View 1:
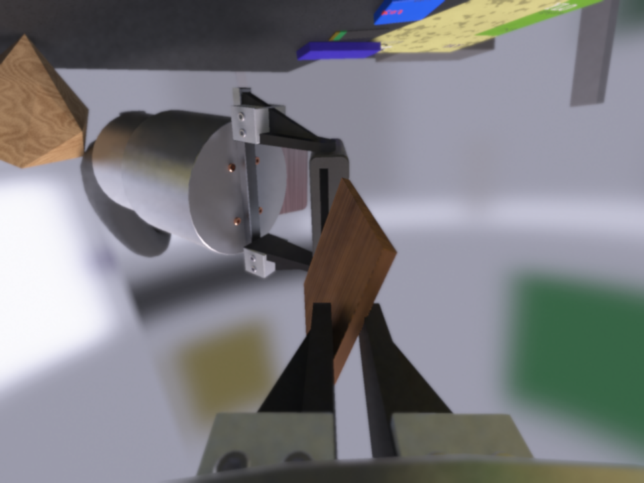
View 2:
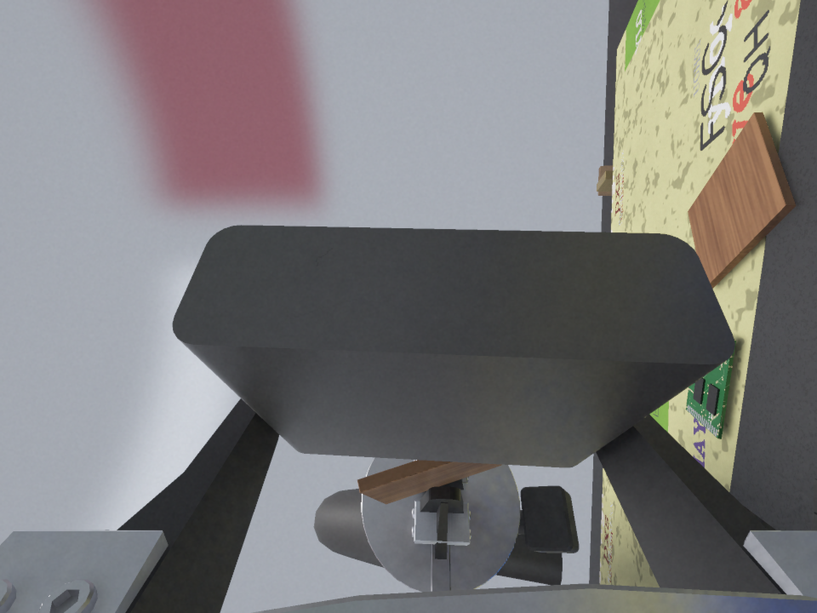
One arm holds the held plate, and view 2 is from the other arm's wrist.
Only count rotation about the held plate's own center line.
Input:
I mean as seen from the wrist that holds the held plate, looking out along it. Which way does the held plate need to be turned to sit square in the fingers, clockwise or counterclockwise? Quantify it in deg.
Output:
19 degrees counterclockwise
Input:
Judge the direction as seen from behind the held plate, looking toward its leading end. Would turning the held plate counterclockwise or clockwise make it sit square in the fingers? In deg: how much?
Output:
19 degrees counterclockwise
